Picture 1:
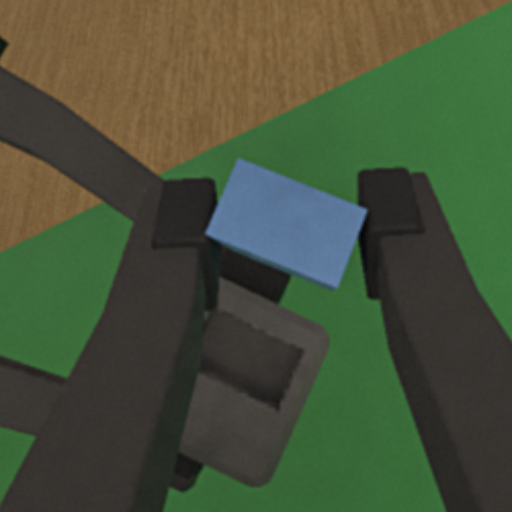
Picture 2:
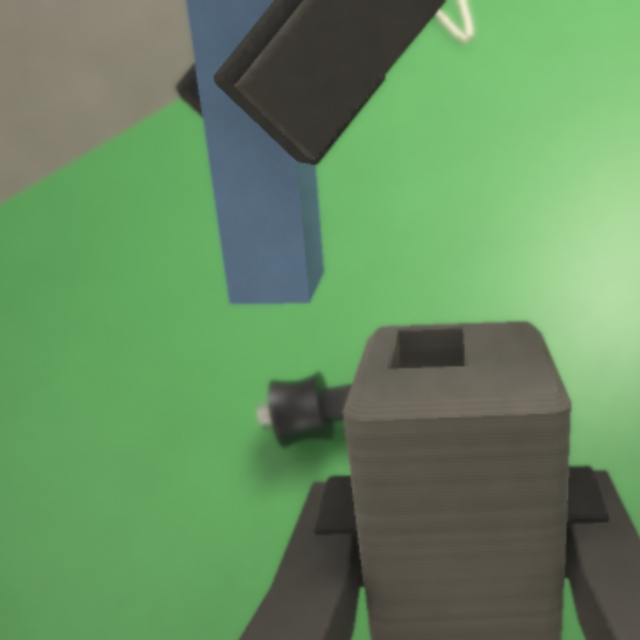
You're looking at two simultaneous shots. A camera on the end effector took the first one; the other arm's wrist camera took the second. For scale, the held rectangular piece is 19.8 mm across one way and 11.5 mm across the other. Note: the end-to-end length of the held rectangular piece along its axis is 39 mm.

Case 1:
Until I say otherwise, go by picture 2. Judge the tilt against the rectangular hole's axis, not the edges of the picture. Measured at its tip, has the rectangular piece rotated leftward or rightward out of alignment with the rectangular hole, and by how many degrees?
Leftward, 2°
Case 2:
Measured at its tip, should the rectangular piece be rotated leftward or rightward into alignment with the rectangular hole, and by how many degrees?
Rightward, 2°
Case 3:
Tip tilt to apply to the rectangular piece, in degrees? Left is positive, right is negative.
-2°
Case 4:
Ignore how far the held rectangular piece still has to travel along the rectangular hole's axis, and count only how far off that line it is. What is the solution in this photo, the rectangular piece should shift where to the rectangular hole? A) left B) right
B
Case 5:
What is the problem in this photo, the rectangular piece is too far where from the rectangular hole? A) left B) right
A
